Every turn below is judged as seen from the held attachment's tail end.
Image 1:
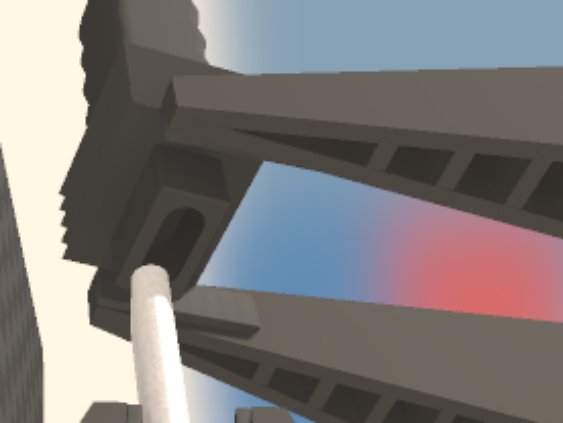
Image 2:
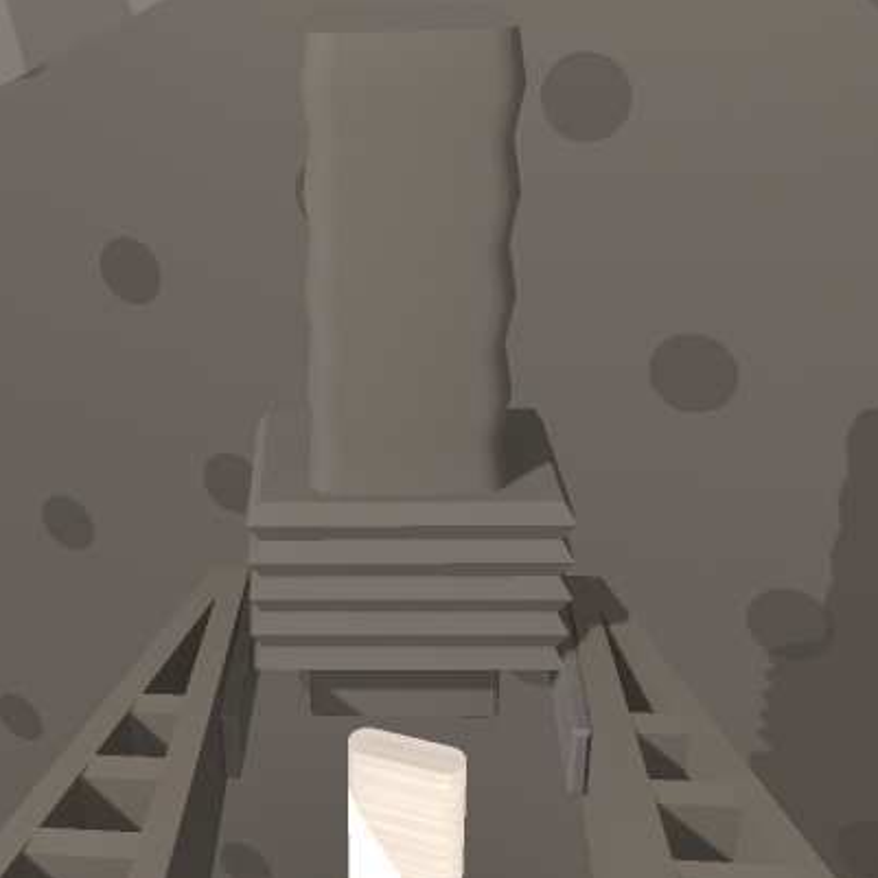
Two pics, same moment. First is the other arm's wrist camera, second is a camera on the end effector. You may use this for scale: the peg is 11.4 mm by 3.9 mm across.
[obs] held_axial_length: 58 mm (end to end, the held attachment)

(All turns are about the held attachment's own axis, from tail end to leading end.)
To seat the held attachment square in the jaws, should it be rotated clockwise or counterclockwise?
clockwise
